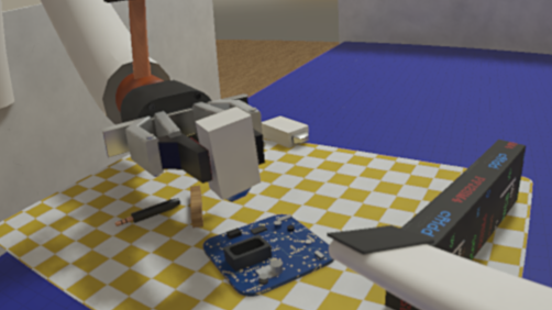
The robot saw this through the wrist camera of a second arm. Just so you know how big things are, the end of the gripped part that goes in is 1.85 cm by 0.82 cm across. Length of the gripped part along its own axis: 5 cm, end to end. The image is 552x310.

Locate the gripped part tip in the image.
(237, 197)
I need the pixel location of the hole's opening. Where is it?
(246, 246)
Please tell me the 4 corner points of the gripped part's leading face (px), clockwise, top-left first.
(227, 199), (243, 191), (247, 195), (231, 202)
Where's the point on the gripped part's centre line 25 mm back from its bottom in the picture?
(230, 160)
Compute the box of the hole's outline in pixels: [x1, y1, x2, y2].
[227, 236, 266, 256]
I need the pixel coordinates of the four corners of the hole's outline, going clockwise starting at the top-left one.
(227, 248), (258, 236), (266, 244), (235, 256)
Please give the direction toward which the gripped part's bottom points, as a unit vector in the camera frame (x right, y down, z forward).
[0.07, 0.90, 0.44]
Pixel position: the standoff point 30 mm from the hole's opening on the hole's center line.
(241, 203)
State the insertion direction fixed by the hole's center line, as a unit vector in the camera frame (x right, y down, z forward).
[0.03, 0.94, 0.34]
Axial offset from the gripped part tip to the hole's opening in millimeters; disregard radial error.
31.2 mm
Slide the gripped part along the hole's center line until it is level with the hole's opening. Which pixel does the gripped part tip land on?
(243, 241)
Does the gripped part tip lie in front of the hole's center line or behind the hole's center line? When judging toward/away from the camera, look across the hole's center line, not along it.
behind
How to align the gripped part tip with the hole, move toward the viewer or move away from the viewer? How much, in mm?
5.4 mm toward
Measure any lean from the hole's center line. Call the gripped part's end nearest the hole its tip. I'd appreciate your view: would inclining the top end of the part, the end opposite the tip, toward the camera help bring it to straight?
No
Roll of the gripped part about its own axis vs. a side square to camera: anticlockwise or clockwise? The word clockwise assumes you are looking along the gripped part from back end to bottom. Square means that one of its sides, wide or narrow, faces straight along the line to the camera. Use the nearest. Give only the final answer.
anticlockwise
